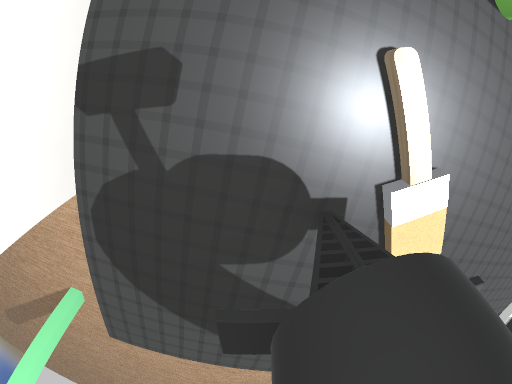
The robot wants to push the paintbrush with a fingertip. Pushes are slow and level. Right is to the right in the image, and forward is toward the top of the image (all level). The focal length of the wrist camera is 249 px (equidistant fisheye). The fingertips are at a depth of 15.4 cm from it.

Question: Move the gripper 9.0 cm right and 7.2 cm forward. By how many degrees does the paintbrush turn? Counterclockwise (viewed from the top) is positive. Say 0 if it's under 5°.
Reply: -33

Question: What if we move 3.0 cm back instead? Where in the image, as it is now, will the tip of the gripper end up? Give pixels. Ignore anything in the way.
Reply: (318, 255)

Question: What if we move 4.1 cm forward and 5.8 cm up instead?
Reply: (372, 197)
